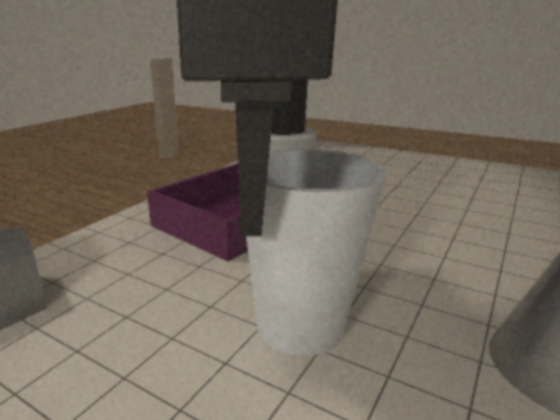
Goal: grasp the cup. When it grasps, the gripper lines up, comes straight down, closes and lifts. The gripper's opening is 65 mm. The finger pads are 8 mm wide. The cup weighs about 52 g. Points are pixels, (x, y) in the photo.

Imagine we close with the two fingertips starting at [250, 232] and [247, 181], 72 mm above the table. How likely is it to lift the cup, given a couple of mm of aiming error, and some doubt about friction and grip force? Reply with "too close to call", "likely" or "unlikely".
unlikely
